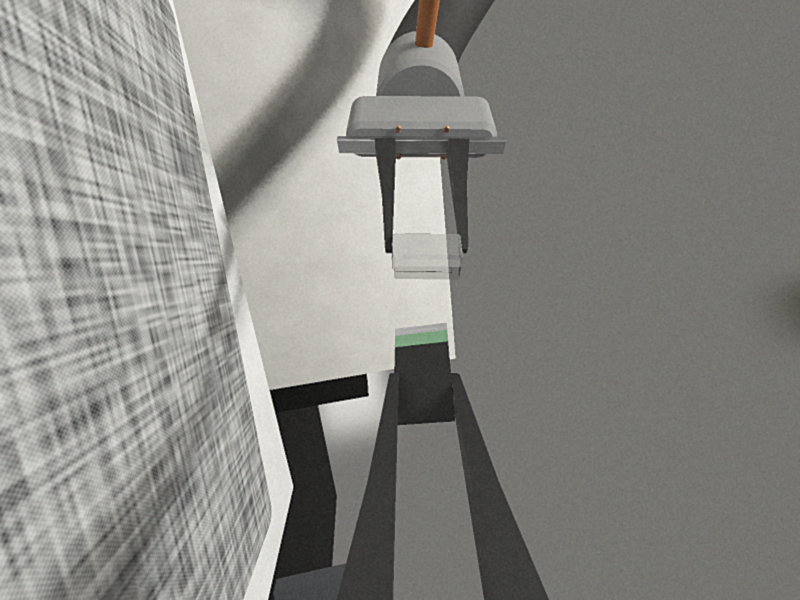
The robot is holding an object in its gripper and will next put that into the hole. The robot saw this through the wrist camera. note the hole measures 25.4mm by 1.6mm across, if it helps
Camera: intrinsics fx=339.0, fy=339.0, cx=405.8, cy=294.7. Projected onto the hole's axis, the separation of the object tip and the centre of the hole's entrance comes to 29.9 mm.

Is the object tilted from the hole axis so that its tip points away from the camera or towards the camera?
away
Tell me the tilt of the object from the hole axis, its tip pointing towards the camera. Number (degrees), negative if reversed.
-2
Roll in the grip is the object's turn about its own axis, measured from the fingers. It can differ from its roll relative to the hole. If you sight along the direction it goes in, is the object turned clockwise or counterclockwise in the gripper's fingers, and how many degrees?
Counterclockwise, 13 degrees
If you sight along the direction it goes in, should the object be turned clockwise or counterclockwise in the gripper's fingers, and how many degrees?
Clockwise, 13 degrees
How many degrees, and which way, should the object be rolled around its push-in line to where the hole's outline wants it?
13° clockwise.
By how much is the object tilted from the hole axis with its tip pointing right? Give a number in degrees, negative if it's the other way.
0
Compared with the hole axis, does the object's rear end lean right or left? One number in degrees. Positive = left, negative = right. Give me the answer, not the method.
0
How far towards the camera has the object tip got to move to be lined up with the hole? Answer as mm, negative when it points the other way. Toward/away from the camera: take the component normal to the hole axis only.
2.9
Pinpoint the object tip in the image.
(420, 326)
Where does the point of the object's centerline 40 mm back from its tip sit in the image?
(423, 410)
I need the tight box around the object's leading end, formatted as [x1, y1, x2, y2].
[395, 322, 446, 329]
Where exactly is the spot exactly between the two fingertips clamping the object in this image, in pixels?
(424, 376)
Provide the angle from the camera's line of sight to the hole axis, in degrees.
50 degrees
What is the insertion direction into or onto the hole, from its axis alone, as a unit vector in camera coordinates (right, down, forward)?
[0.00, -0.81, 0.59]
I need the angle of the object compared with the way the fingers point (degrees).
25 degrees
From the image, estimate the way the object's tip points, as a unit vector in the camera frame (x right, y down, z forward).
[0.00, -0.78, 0.62]
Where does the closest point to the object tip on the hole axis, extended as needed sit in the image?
(429, 322)
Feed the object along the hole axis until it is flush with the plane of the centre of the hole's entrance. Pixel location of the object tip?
(419, 276)
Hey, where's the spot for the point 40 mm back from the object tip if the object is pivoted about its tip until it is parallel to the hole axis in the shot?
(423, 411)
